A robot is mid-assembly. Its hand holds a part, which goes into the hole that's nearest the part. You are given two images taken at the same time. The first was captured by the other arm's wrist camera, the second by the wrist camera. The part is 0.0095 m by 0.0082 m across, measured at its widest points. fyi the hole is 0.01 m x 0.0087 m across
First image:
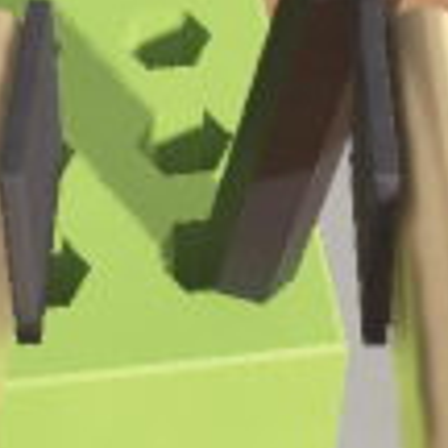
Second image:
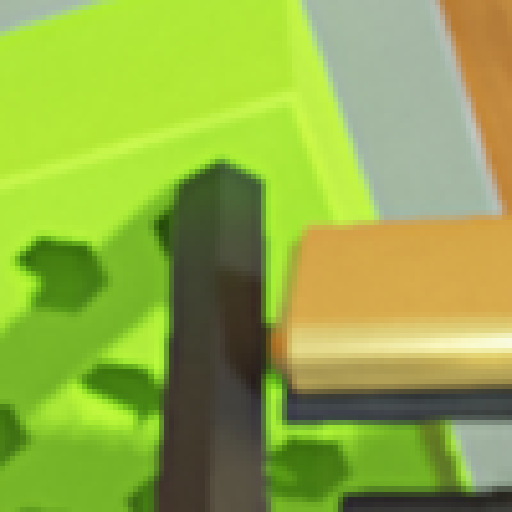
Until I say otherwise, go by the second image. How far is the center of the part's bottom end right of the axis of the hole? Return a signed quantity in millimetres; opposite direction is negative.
1.8
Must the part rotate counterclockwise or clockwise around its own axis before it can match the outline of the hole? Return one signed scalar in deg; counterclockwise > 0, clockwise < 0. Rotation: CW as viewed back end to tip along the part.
18
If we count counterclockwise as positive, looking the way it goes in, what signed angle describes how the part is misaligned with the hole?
-18°
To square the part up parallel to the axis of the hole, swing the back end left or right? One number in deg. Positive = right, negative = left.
2
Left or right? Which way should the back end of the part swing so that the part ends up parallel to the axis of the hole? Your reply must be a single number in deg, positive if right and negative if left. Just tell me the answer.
2
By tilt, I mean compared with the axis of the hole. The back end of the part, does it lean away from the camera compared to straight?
No
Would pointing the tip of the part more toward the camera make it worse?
No
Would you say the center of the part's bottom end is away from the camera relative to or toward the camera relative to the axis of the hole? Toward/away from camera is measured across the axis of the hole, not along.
toward
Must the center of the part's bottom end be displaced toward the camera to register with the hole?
no
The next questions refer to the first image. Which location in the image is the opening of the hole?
(205, 255)
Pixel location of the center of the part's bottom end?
(244, 269)
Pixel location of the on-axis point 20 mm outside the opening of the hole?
(208, 114)
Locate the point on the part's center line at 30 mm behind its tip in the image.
(322, 48)
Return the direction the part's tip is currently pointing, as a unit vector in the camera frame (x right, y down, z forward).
[-0.21, 0.70, 0.68]
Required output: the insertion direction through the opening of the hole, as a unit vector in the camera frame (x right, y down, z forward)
[-0.03, 0.71, 0.70]
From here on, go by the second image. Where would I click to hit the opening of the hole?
(204, 232)
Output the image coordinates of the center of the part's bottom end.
(221, 201)
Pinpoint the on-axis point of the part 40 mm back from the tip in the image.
(215, 429)
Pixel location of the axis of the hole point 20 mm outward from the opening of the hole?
(210, 370)
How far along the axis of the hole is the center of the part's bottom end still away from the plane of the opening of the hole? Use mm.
0.9 mm
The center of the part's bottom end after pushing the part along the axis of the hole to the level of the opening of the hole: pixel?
(221, 196)
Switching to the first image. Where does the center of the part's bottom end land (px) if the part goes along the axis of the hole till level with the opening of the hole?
(244, 274)
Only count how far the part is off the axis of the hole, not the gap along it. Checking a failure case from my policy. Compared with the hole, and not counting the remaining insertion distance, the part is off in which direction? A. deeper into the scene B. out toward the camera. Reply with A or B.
B
